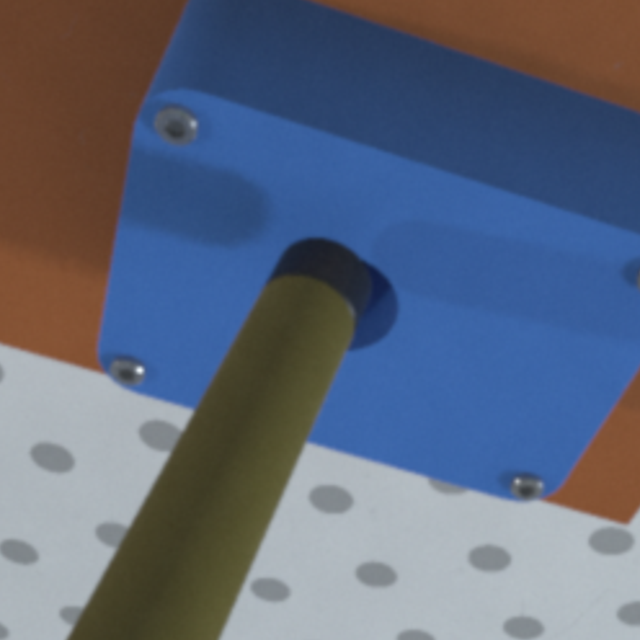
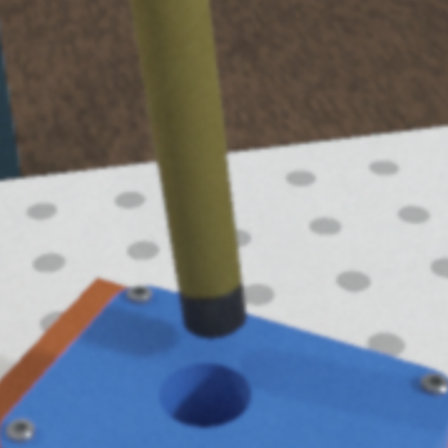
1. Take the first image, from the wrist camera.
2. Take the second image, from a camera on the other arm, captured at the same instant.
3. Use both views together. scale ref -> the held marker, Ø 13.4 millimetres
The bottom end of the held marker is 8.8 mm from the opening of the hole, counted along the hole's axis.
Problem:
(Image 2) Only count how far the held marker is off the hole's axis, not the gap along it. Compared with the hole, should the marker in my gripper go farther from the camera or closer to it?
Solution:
It should go closer to the camera.
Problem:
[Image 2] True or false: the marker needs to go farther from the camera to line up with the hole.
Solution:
False
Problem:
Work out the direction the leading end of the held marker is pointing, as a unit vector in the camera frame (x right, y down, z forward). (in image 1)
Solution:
[0.25, -0.66, 0.71]
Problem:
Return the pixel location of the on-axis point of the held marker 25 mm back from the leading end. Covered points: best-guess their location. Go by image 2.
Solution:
[200, 216]
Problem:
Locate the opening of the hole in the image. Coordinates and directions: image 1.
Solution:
[334, 303]
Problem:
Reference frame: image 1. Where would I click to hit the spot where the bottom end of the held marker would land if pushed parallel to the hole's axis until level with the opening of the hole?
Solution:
[334, 237]
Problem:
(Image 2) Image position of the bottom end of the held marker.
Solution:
[215, 323]
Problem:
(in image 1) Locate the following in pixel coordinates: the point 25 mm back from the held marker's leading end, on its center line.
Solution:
[271, 386]
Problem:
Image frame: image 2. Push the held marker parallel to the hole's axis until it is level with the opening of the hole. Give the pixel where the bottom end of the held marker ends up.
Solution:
[216, 355]
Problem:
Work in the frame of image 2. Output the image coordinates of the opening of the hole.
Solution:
[205, 394]
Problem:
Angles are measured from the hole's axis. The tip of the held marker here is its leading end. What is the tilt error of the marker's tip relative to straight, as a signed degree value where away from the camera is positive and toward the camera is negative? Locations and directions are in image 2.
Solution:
-7°
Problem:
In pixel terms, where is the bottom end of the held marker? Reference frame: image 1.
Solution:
[325, 276]
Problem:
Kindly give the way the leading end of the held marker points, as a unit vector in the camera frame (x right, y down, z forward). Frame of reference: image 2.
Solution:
[0.14, 0.82, 0.56]
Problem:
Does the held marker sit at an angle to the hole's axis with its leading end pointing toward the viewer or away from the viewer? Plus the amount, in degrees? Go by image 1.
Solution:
4 degrees away
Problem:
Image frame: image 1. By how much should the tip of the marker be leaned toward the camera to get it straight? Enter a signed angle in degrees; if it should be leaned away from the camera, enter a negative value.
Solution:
4°
